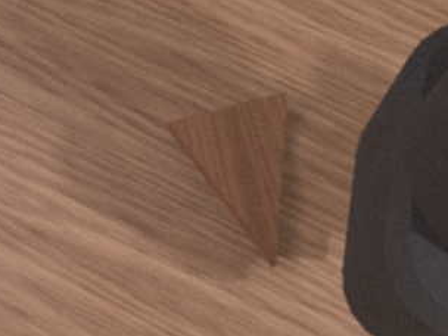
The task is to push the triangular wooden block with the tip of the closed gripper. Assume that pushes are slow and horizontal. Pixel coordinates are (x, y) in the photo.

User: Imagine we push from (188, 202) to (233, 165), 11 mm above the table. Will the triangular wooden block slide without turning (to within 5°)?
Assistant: Yes.
